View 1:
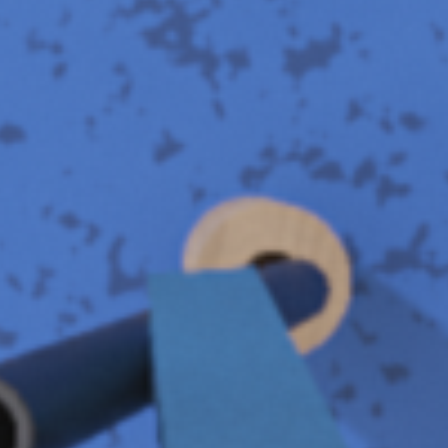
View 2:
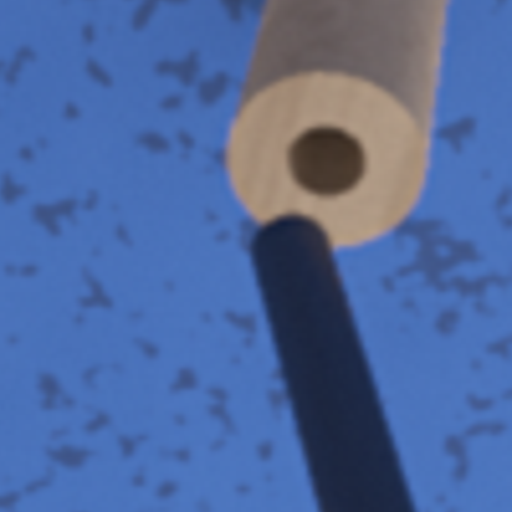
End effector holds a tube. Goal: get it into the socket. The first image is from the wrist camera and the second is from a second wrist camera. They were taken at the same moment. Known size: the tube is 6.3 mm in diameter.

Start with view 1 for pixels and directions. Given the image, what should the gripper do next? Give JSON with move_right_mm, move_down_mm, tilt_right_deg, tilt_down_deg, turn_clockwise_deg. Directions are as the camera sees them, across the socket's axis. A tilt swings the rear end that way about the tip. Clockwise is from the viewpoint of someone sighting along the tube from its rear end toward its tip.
{"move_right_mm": -1.5, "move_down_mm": 0.0, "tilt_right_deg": 14, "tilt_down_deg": -1, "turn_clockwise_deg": 0}
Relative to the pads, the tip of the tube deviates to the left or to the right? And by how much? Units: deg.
14° right
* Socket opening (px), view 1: (272, 281)
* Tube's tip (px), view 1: (298, 290)
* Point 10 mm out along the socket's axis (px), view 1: (279, 287)
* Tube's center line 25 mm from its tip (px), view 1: (253, 310)
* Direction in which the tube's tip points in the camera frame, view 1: [0.21, -0.12, 0.97]
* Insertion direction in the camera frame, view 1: [-0.03, -0.12, 0.99]
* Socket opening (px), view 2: (326, 161)
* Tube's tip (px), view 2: (289, 248)
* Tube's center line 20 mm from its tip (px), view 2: (329, 385)
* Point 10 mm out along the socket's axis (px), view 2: (315, 219)
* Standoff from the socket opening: 14.8 mm
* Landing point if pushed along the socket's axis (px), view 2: (307, 160)
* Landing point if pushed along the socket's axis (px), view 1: (287, 281)
